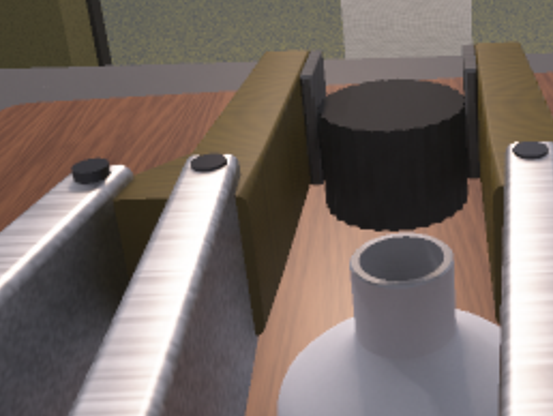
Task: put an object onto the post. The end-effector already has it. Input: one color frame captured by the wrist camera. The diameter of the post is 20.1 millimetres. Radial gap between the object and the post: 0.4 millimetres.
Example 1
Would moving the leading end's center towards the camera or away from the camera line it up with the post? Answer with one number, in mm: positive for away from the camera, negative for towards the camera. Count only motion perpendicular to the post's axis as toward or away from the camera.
0

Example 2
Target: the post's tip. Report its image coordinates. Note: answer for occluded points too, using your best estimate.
(401, 257)

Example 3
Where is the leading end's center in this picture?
(397, 197)

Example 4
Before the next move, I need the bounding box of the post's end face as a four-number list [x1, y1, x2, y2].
[351, 233, 451, 285]

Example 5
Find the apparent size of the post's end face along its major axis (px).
100 px

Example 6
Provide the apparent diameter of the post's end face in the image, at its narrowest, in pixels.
52 px

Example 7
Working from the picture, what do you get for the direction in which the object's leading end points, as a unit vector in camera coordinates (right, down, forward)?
[0.03, 0.93, 0.37]

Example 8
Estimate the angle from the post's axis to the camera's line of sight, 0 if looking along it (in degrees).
59°

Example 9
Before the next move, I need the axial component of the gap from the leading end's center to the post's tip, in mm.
13 mm

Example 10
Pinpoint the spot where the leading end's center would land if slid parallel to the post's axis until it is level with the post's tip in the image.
(401, 257)
